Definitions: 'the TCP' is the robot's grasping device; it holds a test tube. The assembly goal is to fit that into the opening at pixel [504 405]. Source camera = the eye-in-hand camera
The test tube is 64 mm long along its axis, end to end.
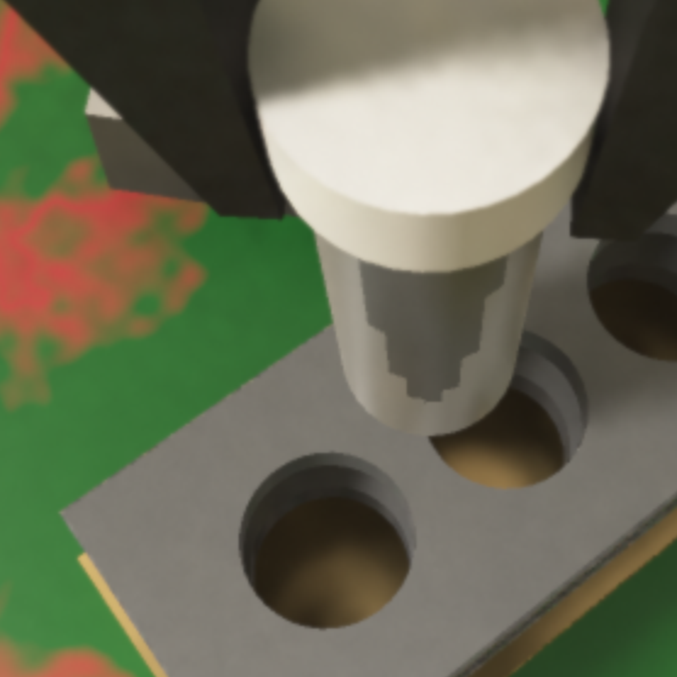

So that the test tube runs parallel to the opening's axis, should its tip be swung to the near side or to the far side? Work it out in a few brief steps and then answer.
If it were straight, the test tube would be seen about 20° from end-on
It's seen about 17° from end-on
Its tail end leans 20 - 17 = 3° to the near side, so its tip points to the far side
Answer: near side
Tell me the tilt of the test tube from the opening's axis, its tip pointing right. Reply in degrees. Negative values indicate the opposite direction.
2
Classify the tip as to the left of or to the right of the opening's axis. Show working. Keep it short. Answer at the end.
Tip at (428, 352), opening at (504, 405)
Gap along the axis ≈ 16.0 mm
Pushed straight in, it lands at (423, 399)
Its miss has a component of 81.5 px left
Scale that way ≈ 8.7 px/mm
Offset = 81.5 / 8.7 = 9.4 mm
Answer: left
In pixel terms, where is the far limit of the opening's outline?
(520, 329)
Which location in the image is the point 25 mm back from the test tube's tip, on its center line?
(428, 270)
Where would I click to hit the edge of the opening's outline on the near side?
(488, 486)
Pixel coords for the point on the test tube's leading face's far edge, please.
(444, 280)
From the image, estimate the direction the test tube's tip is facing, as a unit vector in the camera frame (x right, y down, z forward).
[0.00, 0.37, 0.93]
